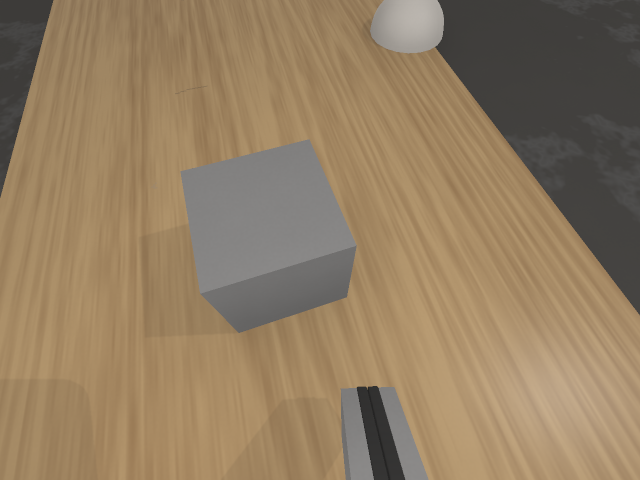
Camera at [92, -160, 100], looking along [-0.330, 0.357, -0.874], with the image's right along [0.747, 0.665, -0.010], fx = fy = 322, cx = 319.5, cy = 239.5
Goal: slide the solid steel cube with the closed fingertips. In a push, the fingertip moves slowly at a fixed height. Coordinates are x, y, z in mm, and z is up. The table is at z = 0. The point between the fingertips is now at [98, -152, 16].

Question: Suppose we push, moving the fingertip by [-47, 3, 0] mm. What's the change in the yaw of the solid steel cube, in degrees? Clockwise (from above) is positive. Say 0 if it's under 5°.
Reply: 29
